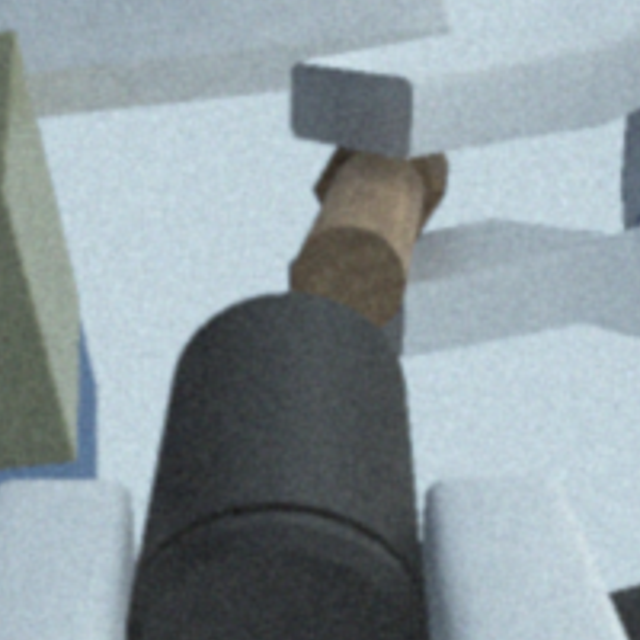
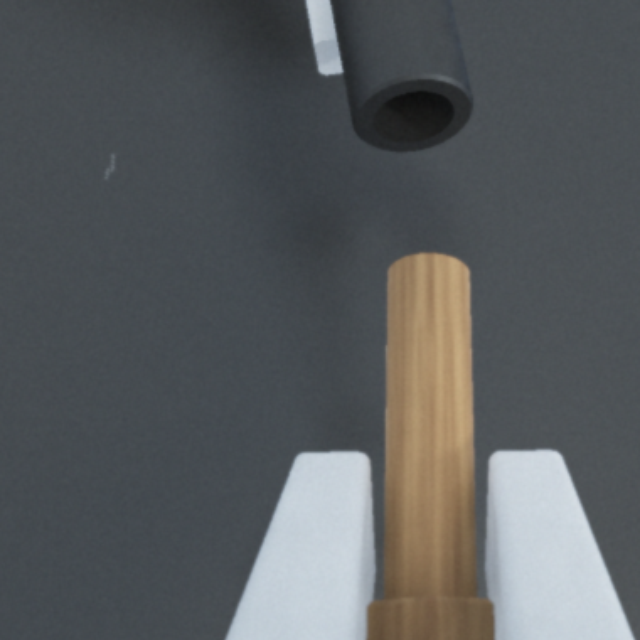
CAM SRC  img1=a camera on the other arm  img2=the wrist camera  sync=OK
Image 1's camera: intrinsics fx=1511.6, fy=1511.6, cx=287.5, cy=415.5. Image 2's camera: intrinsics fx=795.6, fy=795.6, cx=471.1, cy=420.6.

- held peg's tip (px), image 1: (347, 282)
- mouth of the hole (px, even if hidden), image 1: (288, 396)
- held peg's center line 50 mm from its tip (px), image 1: (387, 166)
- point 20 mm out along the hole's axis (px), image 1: (295, 267)
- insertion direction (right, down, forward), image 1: [-0.02, 0.49, -0.87]
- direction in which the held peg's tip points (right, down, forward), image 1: [-0.12, 0.33, -0.94]
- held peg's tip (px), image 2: (428, 274)
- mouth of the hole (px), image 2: (413, 118)
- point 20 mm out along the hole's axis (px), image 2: (444, 268)
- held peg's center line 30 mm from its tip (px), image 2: (430, 546)
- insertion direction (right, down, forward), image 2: [-0.19, -0.96, 0.23]
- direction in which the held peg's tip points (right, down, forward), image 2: [-0.02, -0.94, 0.33]
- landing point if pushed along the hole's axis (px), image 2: (394, 99)
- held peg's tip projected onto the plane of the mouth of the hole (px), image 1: (351, 428)
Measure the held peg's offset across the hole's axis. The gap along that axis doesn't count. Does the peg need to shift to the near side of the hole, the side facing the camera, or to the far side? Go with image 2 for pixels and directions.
far
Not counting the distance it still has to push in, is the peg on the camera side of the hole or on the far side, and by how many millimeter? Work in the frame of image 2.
On the camera side, 4 mm.
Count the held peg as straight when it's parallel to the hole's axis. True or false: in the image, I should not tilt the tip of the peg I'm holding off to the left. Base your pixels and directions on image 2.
False
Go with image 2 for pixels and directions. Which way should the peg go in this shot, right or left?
It should go right.
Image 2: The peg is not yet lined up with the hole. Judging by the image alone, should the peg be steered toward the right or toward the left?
Toward the right
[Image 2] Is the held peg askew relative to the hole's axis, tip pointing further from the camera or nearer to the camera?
further
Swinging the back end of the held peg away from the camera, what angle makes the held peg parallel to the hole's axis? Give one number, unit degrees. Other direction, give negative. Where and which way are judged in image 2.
7
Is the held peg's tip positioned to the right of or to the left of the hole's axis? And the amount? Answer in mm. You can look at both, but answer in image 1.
right, 4 mm
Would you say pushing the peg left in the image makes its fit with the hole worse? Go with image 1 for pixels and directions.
No
